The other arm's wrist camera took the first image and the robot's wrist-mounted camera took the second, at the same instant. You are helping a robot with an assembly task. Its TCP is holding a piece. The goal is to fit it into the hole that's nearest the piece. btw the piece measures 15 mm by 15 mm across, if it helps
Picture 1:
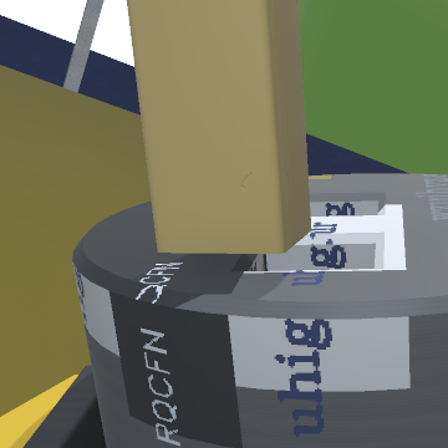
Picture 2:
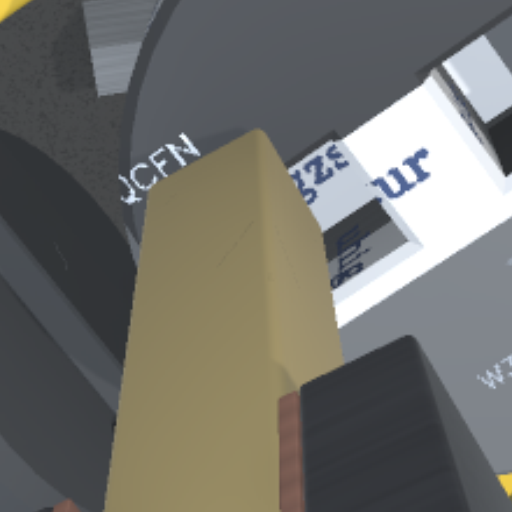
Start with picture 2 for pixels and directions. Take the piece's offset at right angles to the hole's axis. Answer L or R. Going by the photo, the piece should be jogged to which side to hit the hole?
R

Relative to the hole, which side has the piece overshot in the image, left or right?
Left

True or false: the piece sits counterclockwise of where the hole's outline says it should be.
False.

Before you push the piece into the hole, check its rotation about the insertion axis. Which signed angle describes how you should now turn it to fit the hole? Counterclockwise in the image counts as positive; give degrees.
+7.6°

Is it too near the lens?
Yes

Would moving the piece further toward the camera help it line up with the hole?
No

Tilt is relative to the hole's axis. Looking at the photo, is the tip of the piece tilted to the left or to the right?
To the left.

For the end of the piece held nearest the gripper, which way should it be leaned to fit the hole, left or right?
left

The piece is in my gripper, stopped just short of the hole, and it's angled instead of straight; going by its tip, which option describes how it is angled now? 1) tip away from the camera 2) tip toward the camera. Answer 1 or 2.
1
